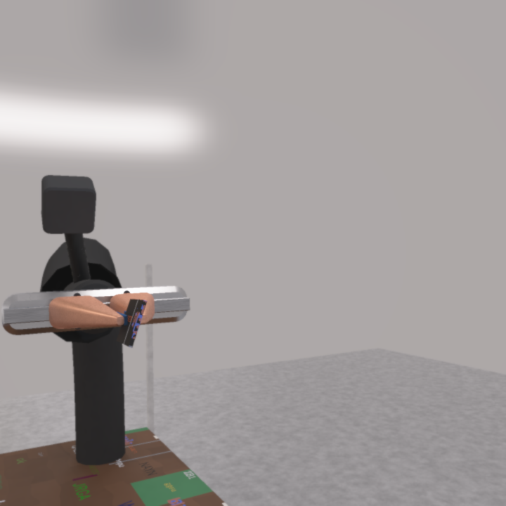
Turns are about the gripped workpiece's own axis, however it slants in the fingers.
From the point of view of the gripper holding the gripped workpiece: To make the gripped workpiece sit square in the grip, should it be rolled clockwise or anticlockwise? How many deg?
Clockwise, 20.3°
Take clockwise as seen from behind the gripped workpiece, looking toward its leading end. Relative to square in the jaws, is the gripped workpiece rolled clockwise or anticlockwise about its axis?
Anticlockwise
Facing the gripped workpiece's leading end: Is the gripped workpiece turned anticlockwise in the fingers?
No
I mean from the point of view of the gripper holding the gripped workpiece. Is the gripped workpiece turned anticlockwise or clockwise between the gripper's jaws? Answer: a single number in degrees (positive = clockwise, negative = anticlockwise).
-20.3
